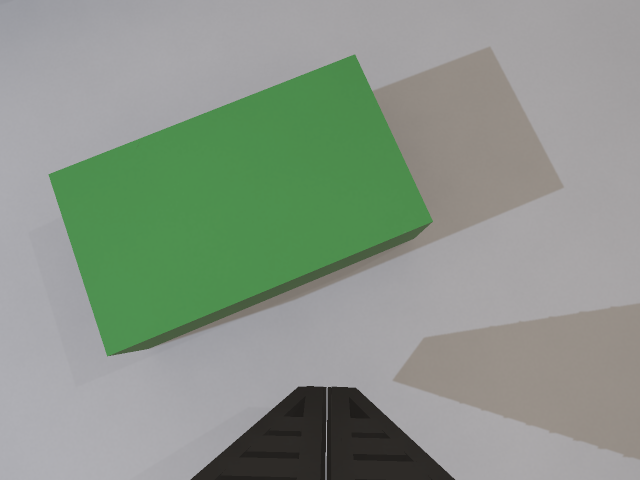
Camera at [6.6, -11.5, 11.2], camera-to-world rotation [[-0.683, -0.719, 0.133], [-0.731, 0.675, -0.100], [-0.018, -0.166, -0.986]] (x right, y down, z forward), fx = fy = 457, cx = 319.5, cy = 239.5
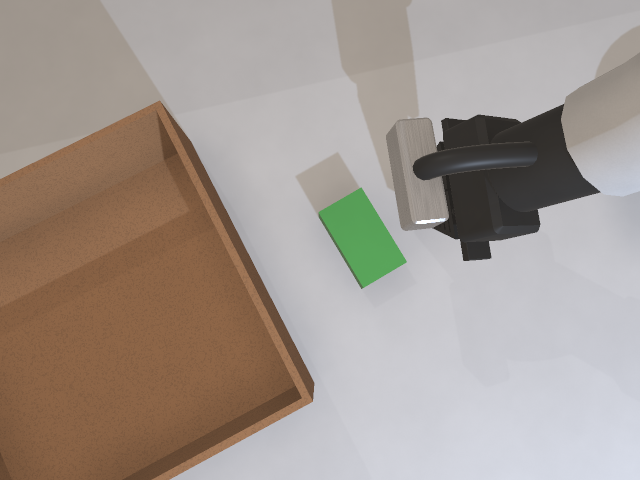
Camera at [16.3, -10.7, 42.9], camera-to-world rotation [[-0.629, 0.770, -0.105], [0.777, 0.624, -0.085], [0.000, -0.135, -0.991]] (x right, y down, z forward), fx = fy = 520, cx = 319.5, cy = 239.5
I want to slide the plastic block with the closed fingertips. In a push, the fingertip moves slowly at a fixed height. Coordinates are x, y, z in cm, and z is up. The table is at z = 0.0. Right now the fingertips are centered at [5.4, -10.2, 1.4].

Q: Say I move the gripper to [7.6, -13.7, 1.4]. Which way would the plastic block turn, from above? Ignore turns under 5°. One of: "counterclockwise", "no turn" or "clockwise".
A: counterclockwise

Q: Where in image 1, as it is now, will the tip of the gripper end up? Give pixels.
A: [372, 209]

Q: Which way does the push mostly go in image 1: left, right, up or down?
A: up
